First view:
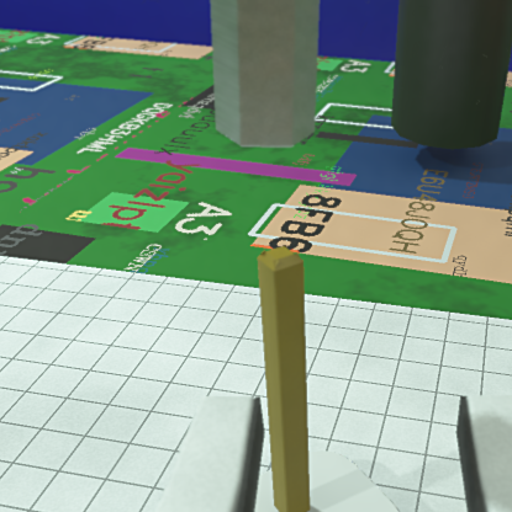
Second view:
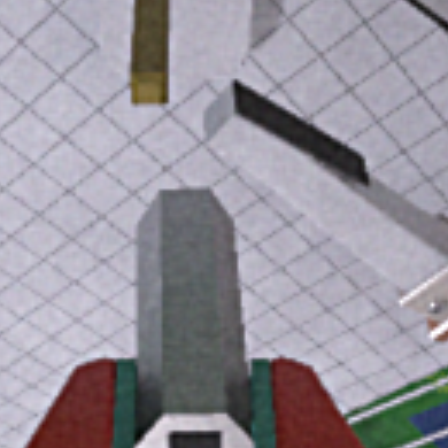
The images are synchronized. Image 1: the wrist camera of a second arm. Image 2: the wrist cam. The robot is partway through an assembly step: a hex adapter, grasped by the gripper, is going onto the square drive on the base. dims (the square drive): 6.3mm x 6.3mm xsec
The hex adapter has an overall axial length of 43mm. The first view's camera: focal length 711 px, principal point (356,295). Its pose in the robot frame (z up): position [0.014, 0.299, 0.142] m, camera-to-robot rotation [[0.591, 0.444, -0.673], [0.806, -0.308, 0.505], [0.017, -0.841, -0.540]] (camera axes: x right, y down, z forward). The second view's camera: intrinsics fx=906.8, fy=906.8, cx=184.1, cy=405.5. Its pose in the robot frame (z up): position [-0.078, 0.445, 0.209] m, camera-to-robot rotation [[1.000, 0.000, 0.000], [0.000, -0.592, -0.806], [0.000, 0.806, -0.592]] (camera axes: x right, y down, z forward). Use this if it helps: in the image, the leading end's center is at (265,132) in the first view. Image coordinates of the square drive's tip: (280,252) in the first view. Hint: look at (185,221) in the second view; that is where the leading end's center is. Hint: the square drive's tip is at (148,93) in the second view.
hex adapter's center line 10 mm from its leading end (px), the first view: (265,65)
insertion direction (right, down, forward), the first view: [-0.02, 0.84, 0.54]
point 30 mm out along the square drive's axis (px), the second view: (144,217)
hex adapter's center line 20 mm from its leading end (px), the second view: (189,315)
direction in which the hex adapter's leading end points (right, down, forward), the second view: [-0.03, -0.78, 0.62]
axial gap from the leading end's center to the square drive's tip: 25.3 mm
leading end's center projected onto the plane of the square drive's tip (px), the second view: (185,118)
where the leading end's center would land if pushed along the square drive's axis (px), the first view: (273,274)

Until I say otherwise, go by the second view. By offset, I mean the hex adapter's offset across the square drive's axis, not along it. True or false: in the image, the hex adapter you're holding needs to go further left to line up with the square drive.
True

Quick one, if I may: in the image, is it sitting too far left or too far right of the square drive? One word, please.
right

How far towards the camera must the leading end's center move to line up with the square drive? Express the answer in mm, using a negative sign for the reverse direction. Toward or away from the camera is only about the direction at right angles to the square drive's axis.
4.8

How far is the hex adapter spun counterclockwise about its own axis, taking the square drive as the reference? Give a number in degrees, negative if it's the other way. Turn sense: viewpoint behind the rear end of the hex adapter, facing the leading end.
1

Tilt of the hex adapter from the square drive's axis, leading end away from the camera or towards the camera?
away

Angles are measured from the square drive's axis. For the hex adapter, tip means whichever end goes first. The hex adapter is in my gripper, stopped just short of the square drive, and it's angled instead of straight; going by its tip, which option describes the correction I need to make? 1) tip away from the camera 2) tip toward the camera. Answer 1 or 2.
2
